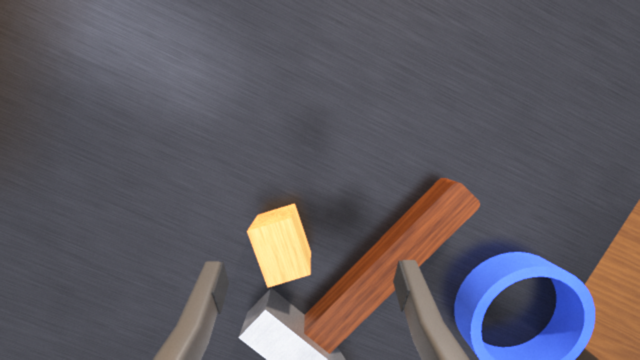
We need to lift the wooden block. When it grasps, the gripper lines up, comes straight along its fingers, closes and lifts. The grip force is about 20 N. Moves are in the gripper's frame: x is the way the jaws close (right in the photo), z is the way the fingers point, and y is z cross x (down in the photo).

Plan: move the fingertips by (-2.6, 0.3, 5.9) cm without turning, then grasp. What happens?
It slips out as the fingers close.

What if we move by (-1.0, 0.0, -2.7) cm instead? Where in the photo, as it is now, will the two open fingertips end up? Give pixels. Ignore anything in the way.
(183, 331) and (387, 328)

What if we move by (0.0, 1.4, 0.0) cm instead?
(231, 291) and (390, 289)

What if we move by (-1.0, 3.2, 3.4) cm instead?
(231, 260) and (358, 259)

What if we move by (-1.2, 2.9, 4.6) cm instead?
(232, 242) and (353, 242)
